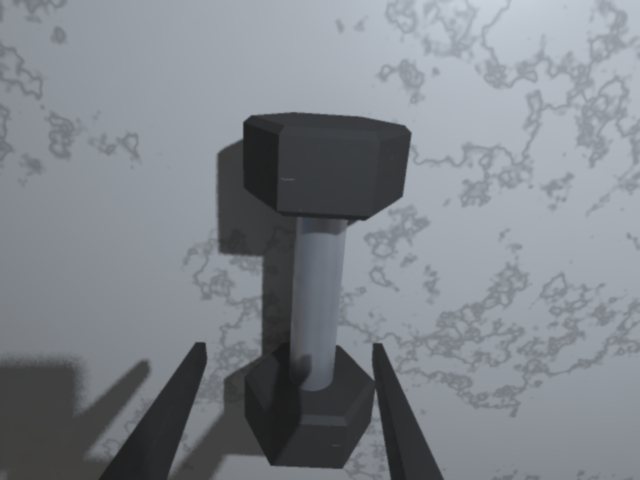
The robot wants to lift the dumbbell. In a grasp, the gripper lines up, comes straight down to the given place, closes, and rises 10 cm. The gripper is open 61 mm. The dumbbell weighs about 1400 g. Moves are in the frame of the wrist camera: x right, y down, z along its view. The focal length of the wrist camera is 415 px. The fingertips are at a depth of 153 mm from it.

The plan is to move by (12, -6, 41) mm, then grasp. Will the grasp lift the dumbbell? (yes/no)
no
